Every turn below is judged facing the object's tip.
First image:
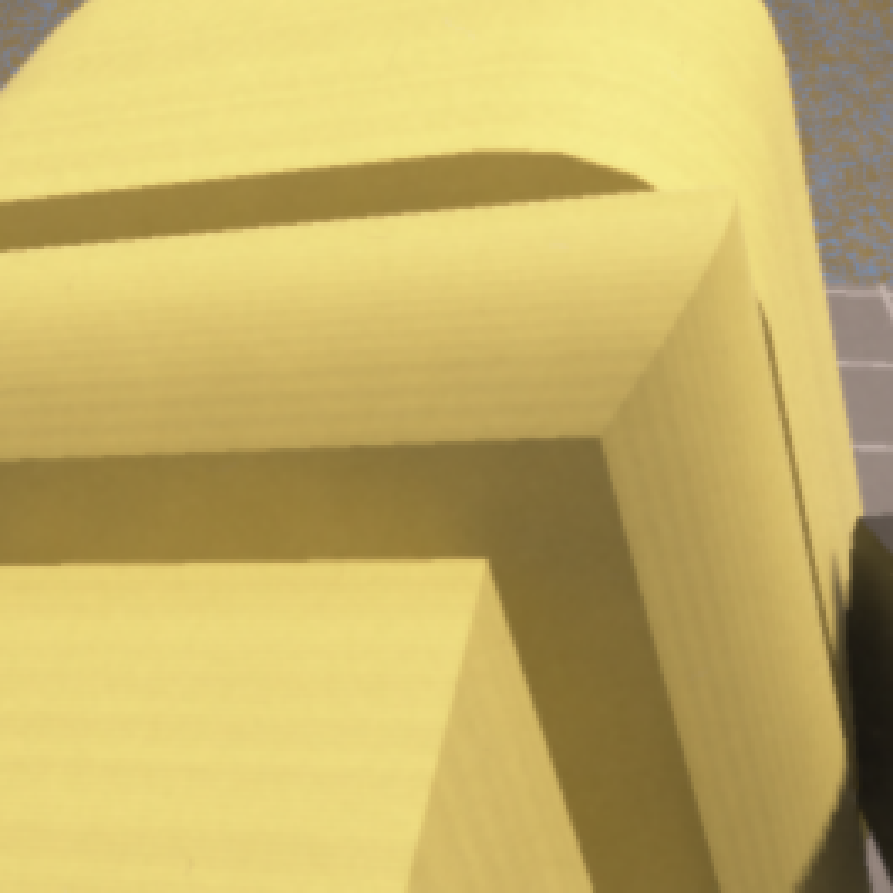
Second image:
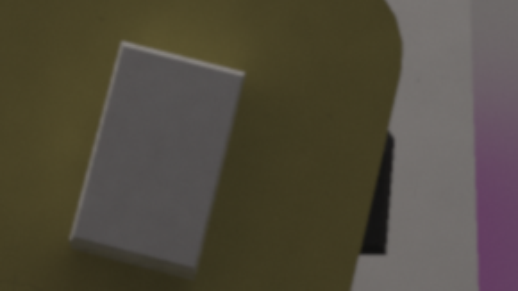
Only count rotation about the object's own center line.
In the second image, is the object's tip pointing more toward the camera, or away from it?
toward

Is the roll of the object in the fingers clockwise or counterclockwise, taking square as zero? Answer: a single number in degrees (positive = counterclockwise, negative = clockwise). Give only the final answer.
-15

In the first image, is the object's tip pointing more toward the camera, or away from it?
away
